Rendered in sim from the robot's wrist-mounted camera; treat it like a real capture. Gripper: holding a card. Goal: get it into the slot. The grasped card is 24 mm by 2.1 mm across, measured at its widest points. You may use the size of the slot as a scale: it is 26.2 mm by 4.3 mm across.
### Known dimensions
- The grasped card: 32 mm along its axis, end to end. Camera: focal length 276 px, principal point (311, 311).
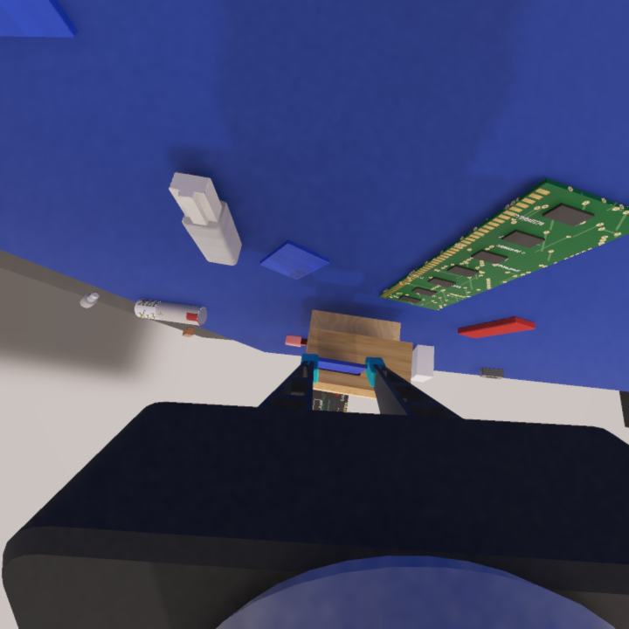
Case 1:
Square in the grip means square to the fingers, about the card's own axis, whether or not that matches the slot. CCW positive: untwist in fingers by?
+6°
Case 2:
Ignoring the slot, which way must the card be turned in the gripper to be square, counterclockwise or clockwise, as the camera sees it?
It must be turned counterclockwise in the gripper.
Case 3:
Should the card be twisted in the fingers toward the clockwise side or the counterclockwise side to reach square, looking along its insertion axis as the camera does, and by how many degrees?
the counterclockwise side, 6 degrees
